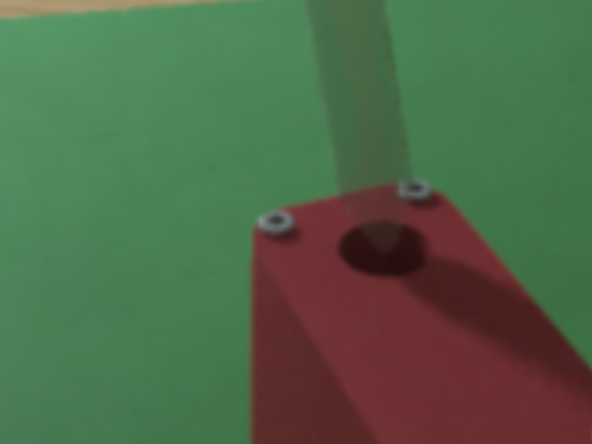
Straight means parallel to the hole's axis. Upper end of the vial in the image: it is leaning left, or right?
left
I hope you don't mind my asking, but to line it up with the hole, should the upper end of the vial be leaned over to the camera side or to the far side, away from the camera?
Camera side
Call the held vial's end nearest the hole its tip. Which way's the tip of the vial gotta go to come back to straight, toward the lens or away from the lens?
Away
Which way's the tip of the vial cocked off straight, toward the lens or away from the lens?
Toward
